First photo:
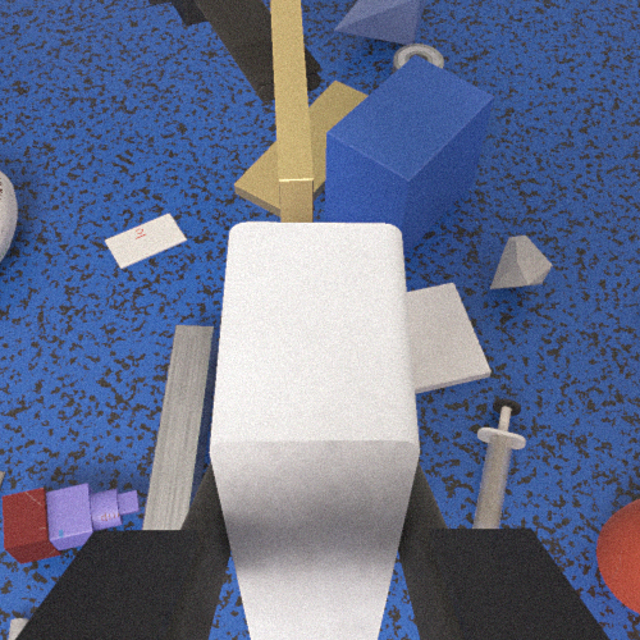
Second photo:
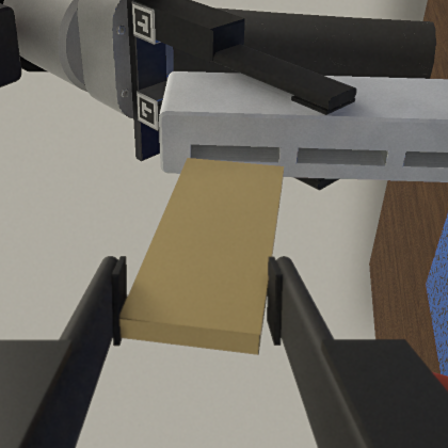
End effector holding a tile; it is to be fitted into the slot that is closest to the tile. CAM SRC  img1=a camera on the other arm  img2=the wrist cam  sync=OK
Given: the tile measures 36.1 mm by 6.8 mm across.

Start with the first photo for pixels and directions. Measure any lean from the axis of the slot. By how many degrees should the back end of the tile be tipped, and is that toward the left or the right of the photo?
4°, toward the right.
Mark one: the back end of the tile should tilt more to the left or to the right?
right
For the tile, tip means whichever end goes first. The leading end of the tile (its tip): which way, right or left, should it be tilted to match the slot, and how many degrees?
Left, 4°
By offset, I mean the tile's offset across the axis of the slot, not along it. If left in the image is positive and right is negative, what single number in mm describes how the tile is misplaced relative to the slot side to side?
+7 mm
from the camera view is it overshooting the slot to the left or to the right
to the left
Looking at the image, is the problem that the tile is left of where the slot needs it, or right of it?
It's left of it.
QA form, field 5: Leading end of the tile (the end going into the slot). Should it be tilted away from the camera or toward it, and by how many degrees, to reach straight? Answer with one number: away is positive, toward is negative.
-7°
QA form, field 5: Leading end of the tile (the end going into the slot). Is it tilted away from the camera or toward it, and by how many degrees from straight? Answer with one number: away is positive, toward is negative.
7°
